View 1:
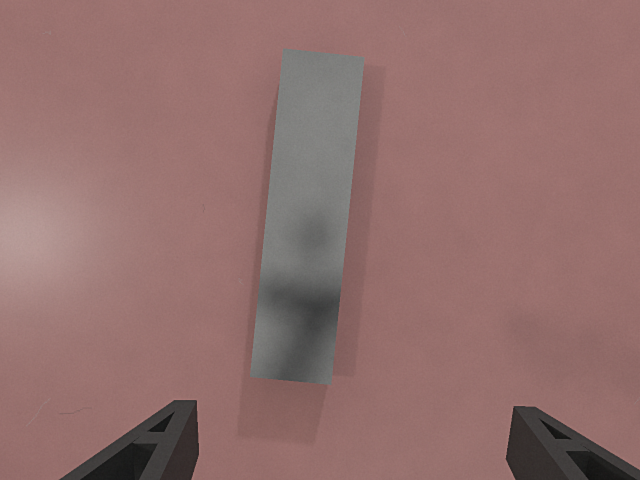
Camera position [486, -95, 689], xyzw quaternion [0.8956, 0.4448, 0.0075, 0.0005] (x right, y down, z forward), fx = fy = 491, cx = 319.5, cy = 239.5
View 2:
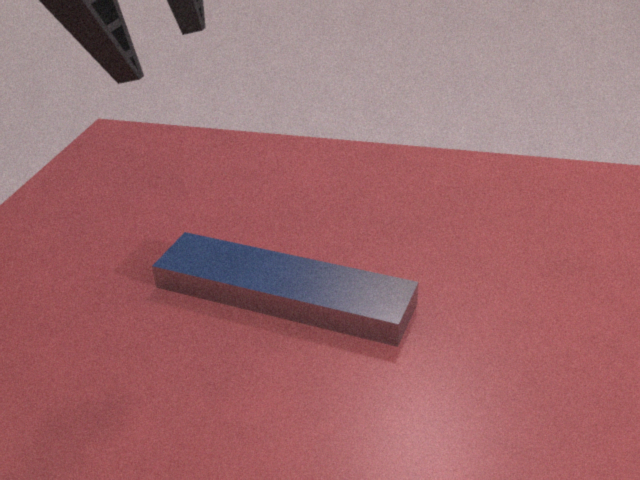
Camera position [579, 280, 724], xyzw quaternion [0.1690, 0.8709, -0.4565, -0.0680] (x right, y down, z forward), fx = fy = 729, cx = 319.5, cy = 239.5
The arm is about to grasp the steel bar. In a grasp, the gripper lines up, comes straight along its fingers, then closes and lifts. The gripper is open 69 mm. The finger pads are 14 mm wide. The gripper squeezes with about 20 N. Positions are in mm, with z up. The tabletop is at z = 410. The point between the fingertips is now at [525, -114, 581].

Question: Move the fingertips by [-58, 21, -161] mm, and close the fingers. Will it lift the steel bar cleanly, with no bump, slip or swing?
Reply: Yes.

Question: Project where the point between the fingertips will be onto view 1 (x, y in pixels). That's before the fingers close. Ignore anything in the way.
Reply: [296, 207]

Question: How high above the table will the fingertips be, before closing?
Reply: 10 mm

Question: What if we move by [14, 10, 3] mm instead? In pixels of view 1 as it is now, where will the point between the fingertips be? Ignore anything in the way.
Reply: [432, 459]

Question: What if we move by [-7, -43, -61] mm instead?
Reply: [228, 419]

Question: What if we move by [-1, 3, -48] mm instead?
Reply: [347, 363]

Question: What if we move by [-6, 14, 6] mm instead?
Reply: [390, 379]
